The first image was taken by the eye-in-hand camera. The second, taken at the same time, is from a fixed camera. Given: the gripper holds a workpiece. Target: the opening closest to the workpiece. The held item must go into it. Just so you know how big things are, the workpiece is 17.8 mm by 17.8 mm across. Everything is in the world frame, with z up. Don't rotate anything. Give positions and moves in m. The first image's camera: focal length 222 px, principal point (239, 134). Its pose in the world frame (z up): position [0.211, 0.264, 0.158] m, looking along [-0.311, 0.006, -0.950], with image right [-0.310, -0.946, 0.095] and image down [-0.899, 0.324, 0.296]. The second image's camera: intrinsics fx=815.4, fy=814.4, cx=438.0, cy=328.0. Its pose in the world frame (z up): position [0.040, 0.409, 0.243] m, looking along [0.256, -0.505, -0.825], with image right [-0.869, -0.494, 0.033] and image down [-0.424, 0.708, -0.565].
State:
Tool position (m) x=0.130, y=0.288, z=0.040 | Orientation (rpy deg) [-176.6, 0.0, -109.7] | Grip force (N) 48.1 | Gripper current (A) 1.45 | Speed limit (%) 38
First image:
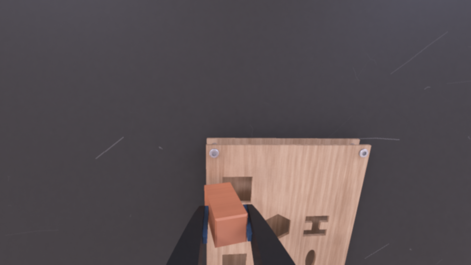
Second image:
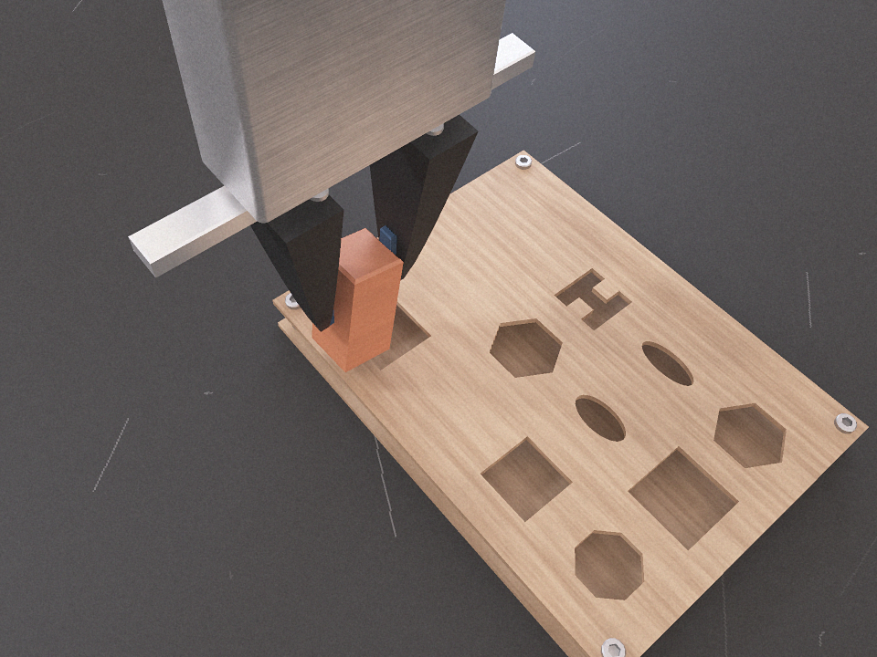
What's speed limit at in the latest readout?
38%
